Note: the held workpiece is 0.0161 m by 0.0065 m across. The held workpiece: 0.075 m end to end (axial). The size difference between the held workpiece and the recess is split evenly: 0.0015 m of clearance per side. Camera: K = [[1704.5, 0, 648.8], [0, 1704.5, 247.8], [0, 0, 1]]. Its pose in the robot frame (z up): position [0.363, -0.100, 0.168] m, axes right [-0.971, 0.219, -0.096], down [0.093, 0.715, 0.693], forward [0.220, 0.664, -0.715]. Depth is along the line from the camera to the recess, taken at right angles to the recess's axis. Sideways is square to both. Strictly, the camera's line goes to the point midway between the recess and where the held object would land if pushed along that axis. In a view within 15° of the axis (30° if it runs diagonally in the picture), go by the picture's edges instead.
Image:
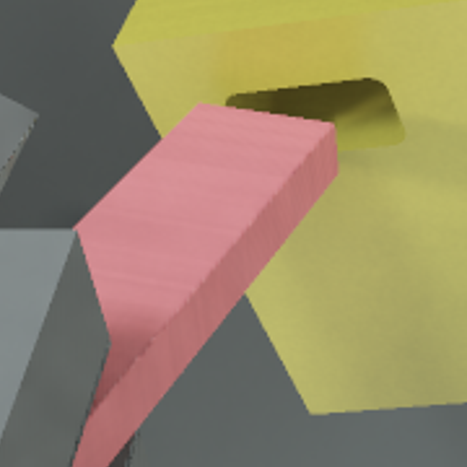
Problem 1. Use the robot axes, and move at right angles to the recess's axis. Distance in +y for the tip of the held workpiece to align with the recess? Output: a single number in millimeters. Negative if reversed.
1.4

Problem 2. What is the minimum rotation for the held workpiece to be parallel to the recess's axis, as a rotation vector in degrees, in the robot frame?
[-13, -6, 0]

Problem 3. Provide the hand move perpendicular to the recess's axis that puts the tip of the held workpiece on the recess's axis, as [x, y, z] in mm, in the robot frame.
[-3.9, 1.4, 0.0]

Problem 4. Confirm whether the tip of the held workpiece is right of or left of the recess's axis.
Left

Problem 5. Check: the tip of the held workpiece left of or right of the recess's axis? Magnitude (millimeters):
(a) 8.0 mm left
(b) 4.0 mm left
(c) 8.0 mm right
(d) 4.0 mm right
b

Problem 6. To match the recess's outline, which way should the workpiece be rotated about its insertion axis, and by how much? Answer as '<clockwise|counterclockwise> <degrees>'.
counterclockwise 13

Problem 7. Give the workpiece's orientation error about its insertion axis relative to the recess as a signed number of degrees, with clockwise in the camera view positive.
13°

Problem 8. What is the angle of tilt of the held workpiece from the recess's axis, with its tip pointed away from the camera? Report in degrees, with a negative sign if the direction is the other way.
7

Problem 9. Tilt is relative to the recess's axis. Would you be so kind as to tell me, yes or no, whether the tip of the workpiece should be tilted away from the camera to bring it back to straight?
No

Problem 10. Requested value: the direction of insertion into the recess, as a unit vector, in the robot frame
[0.00, 0.00, -1.00]
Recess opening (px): [315, 119]
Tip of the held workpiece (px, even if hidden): [269, 137]
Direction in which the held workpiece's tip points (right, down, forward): [0.24, -0.53, 0.82]
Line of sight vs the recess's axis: 43°
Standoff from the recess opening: 4.0 mm
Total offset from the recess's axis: 4.1 mm
